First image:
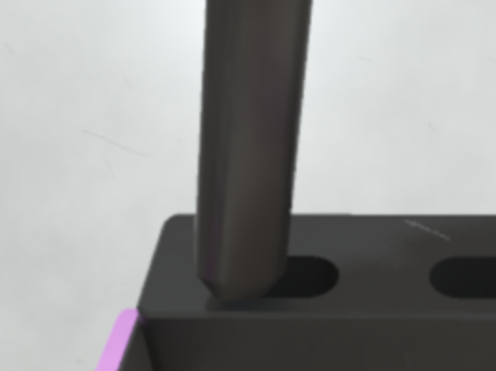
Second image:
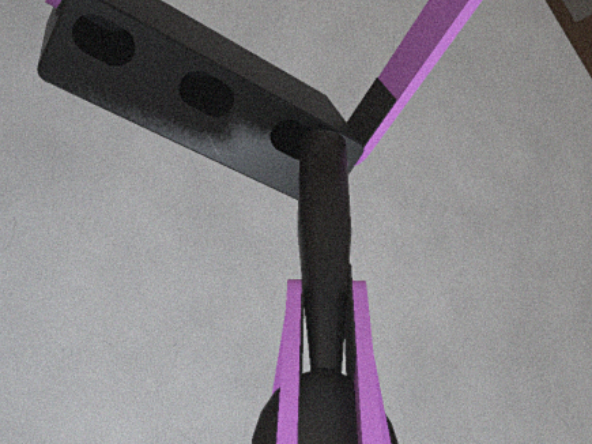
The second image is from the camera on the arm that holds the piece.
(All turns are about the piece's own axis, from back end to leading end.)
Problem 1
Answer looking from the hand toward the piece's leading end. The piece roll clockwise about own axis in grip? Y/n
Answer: yes
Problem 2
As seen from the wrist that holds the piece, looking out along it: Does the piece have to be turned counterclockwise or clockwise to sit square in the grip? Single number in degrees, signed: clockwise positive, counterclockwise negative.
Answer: -7
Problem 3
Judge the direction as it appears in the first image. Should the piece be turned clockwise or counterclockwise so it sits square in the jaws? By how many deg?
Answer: counterclockwise, 7 degrees
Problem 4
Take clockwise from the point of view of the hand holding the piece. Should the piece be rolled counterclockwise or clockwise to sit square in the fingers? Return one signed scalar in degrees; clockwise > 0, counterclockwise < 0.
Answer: -7
